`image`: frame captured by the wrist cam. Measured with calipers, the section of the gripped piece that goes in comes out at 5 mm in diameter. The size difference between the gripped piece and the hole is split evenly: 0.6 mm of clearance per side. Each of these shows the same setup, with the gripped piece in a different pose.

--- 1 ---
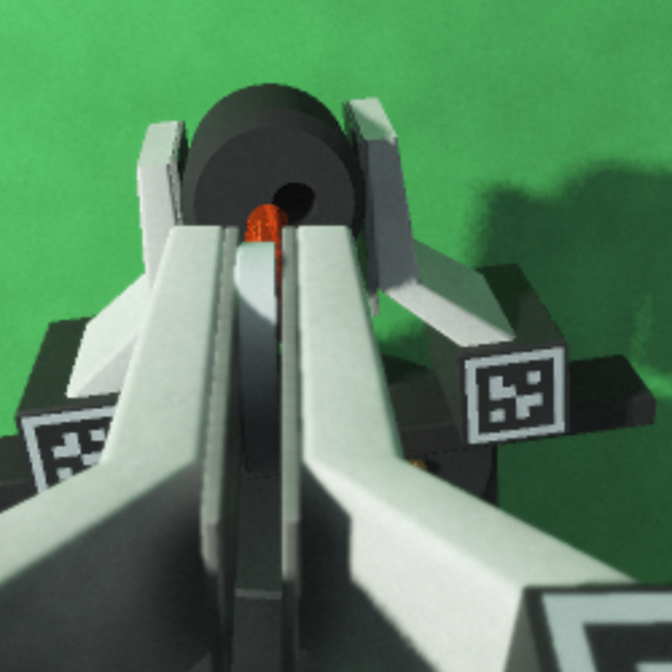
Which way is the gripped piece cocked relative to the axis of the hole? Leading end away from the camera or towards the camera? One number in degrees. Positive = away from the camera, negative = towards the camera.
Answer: 0
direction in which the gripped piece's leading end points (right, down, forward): [-0.04, -0.21, 0.98]

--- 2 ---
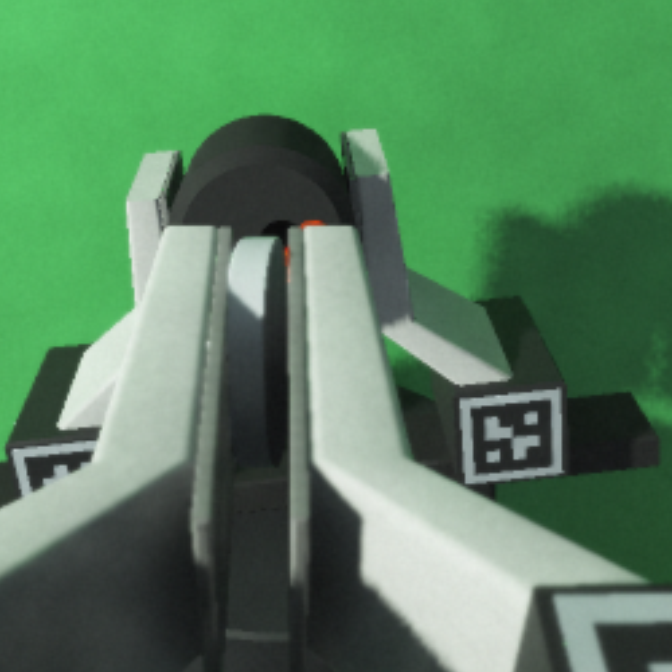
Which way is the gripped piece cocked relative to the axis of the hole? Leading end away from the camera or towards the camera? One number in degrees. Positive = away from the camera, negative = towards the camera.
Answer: 4
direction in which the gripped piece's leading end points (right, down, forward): [0.12, -0.15, 0.98]

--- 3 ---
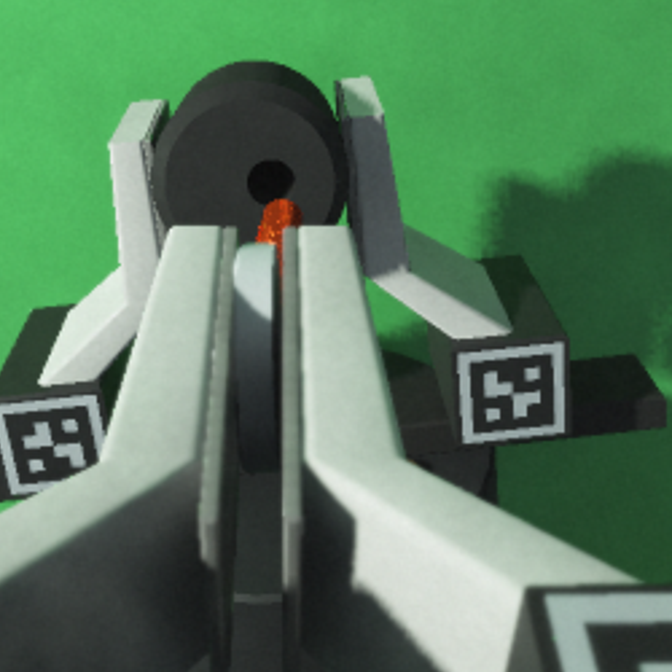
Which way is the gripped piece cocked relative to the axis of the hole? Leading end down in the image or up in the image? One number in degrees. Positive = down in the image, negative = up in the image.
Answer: -2
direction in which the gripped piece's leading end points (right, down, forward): [0.01, -0.23, 0.97]

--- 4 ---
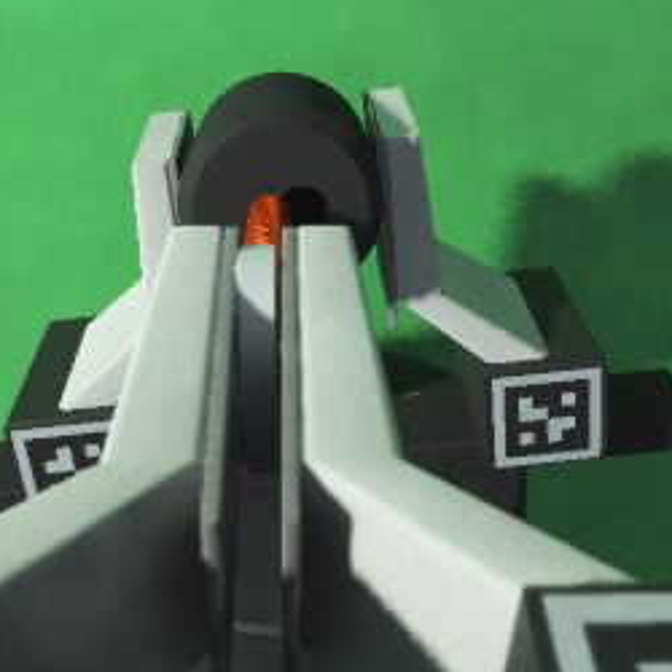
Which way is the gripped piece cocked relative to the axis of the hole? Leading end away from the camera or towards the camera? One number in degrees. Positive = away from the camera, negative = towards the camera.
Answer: 0
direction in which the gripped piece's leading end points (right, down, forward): [-0.03, -0.25, 0.97]
